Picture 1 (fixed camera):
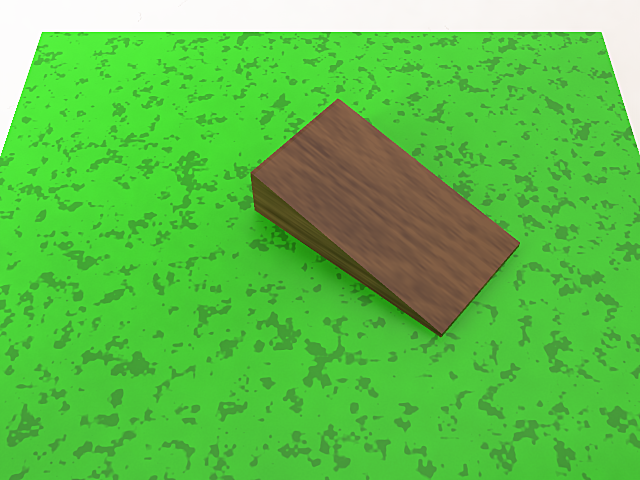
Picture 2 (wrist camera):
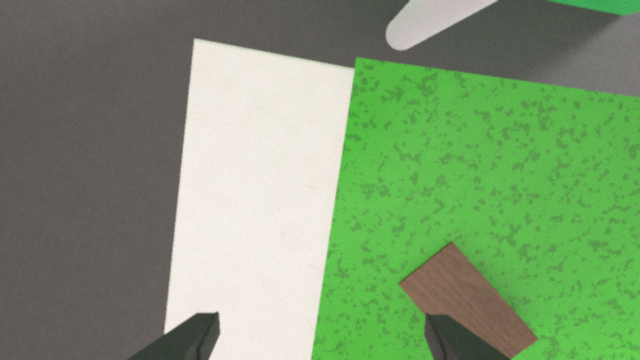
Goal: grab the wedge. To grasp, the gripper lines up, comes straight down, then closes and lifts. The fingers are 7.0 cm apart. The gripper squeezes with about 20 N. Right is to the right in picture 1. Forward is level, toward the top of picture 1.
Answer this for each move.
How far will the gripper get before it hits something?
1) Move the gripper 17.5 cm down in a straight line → All the way
